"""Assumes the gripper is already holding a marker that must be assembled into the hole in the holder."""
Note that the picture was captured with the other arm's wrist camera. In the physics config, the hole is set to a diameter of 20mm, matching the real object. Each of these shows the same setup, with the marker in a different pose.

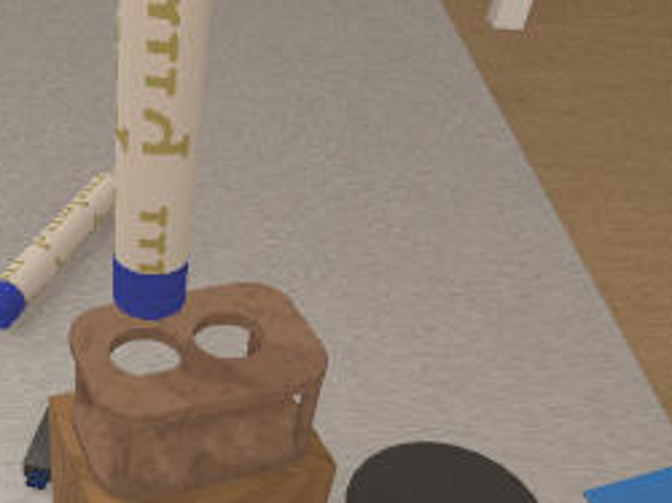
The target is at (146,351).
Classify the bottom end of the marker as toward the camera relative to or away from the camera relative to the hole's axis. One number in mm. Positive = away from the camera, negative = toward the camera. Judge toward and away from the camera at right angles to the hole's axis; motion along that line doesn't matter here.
0
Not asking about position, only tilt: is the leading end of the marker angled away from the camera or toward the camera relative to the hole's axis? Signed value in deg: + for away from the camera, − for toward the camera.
0
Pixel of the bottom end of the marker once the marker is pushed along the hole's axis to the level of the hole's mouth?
(146,351)

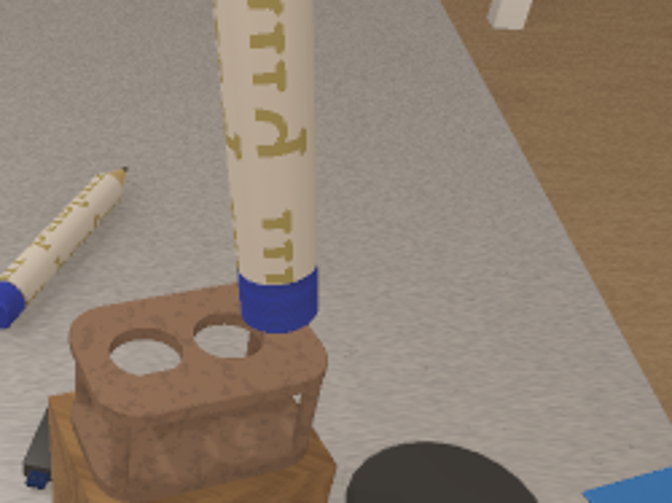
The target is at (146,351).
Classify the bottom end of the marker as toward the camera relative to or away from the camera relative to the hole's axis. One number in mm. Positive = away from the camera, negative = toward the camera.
-11
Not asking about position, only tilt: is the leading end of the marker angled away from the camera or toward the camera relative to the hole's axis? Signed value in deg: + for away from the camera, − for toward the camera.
0
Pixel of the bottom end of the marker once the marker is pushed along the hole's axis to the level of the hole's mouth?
(265,391)

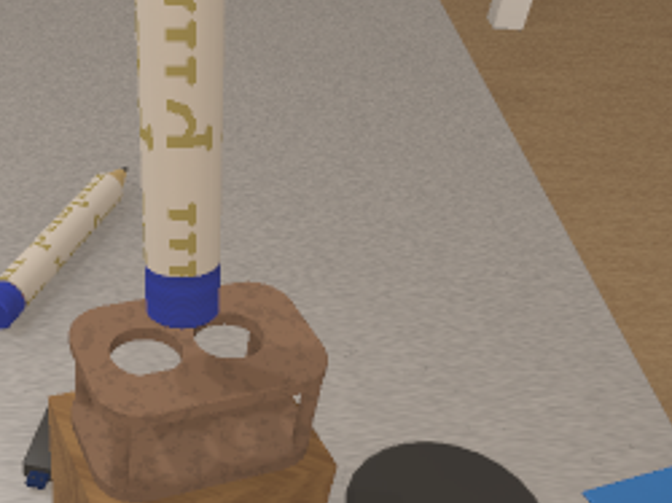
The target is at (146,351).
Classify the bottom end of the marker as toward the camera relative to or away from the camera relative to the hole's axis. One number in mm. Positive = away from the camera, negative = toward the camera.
-4
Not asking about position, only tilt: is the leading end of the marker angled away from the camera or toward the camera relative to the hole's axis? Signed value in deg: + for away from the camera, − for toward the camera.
-9
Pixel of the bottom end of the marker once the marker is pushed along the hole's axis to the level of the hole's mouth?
(178,362)

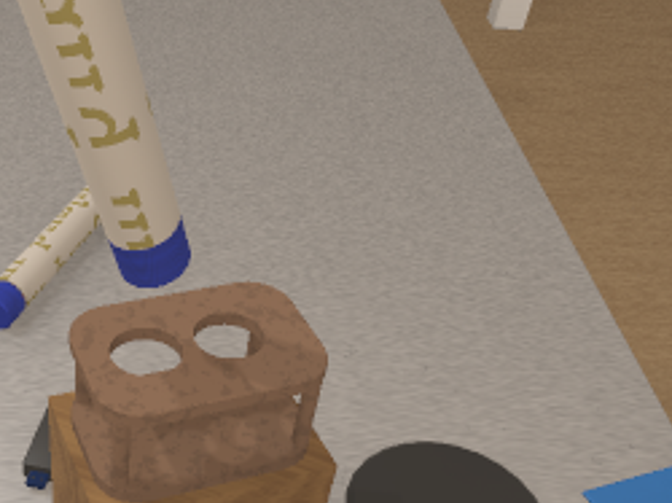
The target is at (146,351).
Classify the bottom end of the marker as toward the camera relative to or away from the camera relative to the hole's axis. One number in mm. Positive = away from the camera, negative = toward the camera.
4
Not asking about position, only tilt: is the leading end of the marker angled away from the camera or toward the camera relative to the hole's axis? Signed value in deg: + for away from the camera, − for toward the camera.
12
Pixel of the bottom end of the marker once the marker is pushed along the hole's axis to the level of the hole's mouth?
(151,340)

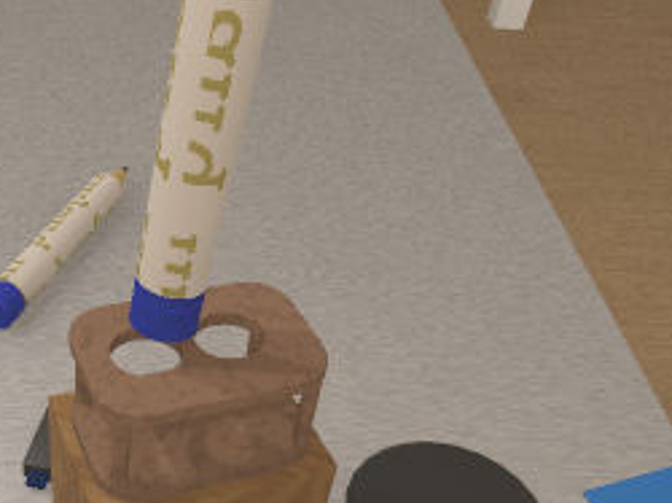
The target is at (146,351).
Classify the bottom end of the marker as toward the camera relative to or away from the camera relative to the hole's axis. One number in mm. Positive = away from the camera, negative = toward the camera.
4
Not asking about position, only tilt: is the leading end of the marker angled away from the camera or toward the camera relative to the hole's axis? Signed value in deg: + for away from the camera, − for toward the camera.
-4
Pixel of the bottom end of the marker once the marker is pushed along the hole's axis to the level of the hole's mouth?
(161,342)

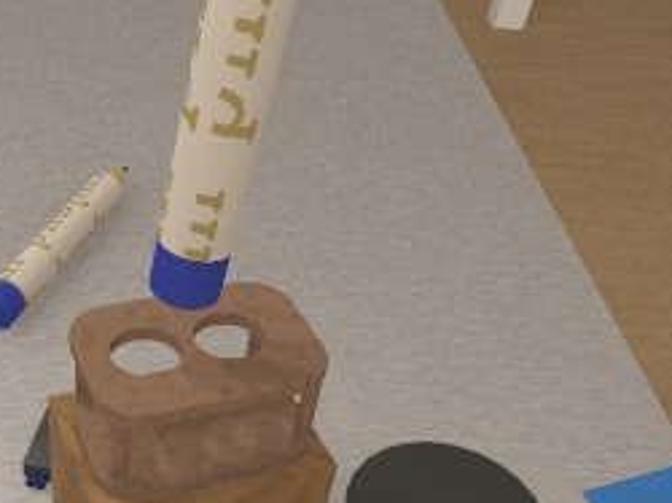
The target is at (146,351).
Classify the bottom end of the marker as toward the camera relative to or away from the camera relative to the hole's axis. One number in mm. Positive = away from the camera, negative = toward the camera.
1
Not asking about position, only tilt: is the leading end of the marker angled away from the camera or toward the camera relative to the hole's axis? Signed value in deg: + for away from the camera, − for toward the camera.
-5
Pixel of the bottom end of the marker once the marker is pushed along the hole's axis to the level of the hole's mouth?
(178,350)

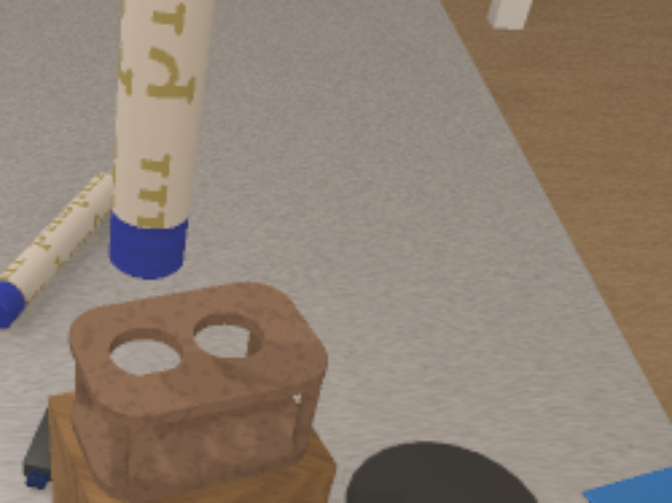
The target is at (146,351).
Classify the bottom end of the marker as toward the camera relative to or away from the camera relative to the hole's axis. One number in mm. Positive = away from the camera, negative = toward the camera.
1
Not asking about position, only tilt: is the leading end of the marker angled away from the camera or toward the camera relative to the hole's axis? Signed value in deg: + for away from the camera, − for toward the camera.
-2
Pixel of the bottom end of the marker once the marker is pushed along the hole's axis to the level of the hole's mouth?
(141,347)

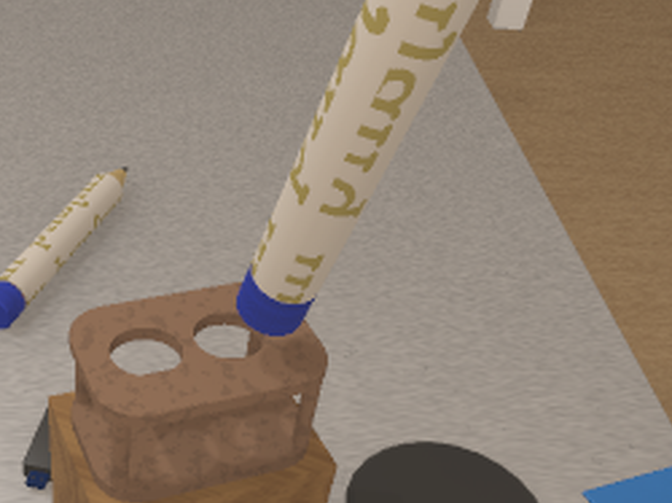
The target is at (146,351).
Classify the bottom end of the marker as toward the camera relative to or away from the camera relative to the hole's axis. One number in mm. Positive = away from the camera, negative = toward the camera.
7
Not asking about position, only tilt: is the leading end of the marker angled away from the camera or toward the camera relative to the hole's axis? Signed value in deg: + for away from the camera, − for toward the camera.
13
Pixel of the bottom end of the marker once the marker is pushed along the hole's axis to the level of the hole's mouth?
(262,346)
